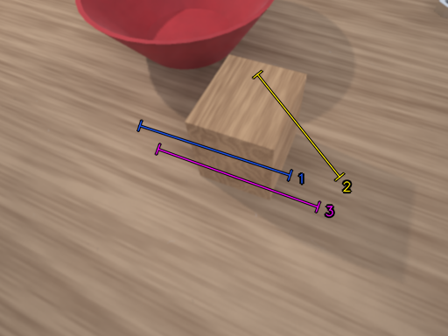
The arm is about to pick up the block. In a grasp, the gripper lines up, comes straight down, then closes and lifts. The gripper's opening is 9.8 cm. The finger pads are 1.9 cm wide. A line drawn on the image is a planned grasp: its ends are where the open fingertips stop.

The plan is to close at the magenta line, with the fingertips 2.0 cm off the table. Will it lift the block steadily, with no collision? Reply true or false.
true
